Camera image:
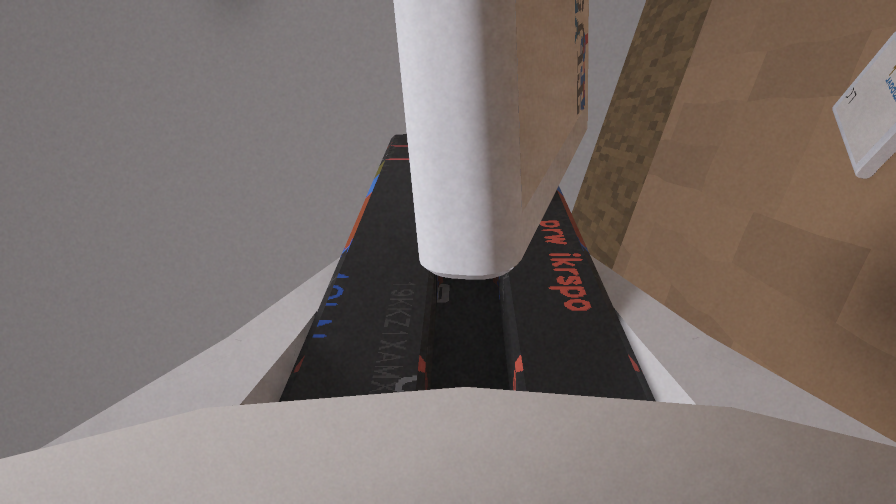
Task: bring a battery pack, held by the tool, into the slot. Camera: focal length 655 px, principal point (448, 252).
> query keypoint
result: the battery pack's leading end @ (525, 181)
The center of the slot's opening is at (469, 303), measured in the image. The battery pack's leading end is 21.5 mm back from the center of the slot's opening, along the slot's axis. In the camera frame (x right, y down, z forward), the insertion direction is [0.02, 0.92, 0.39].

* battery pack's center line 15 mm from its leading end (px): (522, 60)
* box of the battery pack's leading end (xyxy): [433, 129, 581, 277]
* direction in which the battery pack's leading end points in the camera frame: [0.07, 0.92, 0.39]
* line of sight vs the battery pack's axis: 73 degrees
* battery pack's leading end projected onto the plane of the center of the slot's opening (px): (521, 328)

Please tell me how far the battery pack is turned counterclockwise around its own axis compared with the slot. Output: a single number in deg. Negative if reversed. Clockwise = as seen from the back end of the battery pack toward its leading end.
-16

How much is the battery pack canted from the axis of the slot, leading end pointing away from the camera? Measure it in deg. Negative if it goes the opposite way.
0

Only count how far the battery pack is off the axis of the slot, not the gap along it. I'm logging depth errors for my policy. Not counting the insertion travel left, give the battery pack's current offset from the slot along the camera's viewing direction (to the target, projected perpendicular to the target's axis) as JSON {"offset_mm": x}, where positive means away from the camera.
{"offset_mm": -7.3}

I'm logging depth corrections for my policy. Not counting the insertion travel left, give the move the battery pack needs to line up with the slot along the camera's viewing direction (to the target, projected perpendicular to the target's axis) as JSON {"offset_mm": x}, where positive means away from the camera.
{"offset_mm": 7.3}
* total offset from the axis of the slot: 10.6 mm
